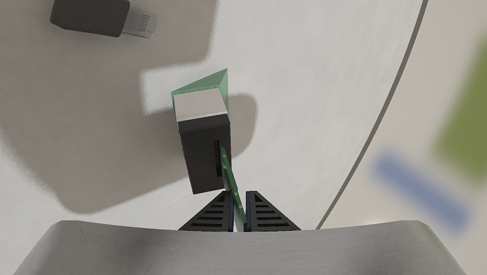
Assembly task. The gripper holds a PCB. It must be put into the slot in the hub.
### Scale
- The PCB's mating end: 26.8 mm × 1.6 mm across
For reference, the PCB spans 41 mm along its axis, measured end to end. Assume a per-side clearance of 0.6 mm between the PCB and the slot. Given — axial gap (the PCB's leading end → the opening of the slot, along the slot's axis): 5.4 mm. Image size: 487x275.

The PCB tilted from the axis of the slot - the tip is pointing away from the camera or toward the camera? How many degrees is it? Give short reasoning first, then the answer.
Tip at (223, 165)
30 mm back along its center line: (238, 215)
If it were straight, that would be at (238, 215)
The difference has a component of 0.1 px away from the camera
At about 1.1 px/mm, that's 0.1 / 1.1 = 0.1 mm
Its tail end leans asin(0.1 / 30) = 0° that way
So: 0°
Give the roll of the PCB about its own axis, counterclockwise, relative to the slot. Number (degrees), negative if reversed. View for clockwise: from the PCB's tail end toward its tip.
0
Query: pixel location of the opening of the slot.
(217, 160)
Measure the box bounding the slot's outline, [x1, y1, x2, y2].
[213, 140, 221, 177]
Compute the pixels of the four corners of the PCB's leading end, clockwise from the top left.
(220, 147), (223, 146), (226, 181), (223, 181)
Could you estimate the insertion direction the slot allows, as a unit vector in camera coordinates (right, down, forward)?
[-0.26, -0.67, 0.70]
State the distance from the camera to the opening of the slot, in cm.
13.5 cm
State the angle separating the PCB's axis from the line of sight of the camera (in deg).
50
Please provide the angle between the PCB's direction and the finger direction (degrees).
26
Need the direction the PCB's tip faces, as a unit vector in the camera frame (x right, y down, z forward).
[-0.25, -0.67, 0.69]
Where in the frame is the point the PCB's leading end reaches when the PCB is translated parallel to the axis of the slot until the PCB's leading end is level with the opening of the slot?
(221, 158)
